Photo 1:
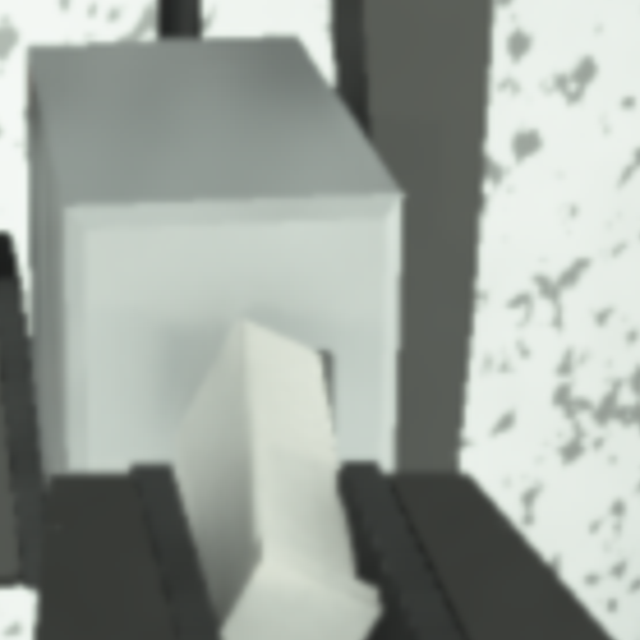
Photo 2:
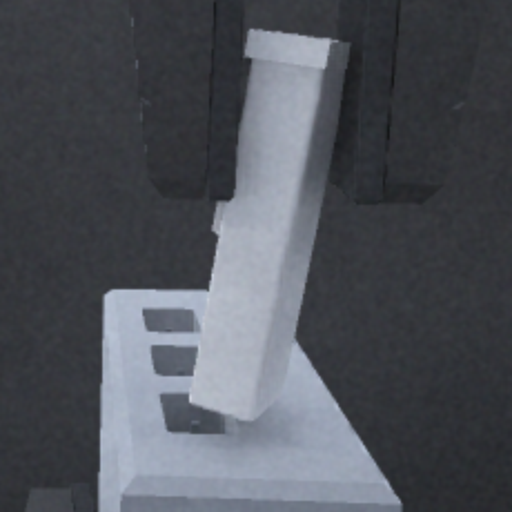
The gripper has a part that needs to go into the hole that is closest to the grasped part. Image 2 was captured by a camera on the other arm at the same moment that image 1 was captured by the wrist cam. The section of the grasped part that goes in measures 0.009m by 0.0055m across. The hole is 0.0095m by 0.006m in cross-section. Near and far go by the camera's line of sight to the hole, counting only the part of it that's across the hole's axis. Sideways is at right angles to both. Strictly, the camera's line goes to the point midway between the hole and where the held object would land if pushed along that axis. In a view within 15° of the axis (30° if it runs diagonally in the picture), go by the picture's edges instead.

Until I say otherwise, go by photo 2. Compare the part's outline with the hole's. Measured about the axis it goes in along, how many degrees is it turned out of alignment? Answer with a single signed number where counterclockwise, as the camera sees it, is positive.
-26 degrees
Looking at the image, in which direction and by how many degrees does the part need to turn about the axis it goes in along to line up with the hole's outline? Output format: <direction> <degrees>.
counterclockwise 26
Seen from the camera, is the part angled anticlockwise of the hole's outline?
No
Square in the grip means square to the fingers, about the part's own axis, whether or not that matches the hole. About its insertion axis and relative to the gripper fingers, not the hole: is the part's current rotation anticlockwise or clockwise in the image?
clockwise
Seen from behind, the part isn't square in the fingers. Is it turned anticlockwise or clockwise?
clockwise
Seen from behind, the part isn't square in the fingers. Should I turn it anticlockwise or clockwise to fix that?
anticlockwise
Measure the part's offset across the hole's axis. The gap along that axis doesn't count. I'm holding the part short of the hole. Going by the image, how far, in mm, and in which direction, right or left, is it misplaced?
3.1 mm, right
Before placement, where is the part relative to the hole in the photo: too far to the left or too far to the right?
It's too far to the right.
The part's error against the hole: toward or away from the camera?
Toward
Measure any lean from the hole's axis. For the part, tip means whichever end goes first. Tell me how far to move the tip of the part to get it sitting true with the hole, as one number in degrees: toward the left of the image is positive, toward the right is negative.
-7°
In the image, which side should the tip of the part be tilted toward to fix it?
Right
